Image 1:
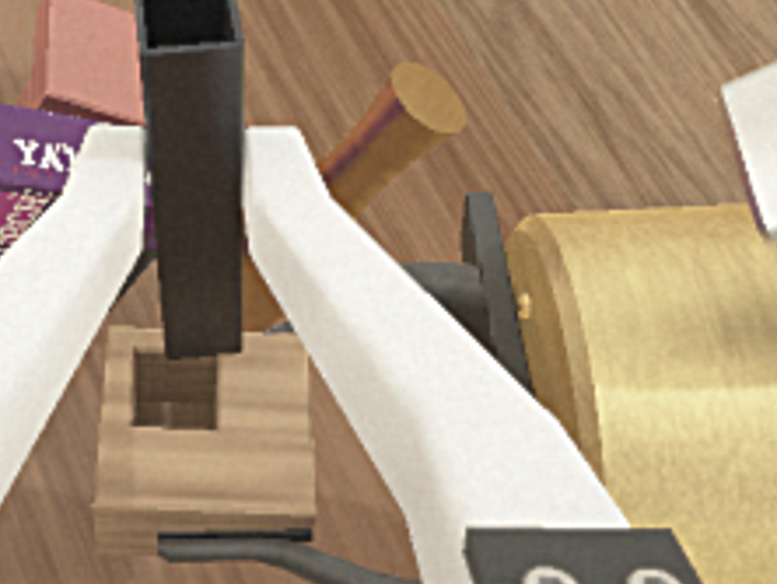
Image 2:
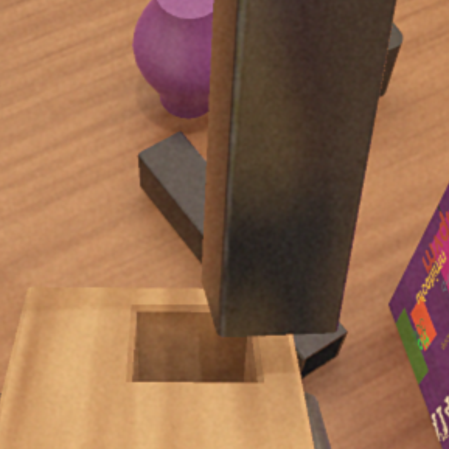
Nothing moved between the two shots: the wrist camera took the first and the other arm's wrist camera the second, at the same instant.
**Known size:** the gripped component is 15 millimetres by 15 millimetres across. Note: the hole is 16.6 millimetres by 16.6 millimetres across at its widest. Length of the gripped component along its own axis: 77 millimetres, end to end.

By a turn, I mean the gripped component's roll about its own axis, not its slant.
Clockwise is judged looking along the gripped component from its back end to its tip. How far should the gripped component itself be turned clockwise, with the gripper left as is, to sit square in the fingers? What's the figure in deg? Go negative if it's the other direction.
5
